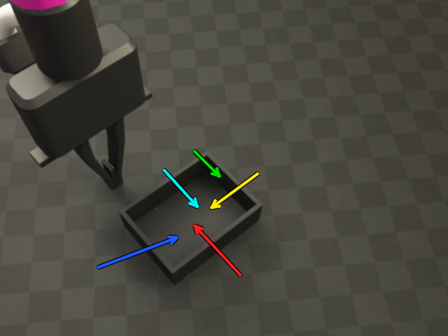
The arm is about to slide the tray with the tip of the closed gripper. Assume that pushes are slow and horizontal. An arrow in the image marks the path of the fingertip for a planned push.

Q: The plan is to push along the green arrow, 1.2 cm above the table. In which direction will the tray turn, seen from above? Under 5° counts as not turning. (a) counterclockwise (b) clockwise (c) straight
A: b
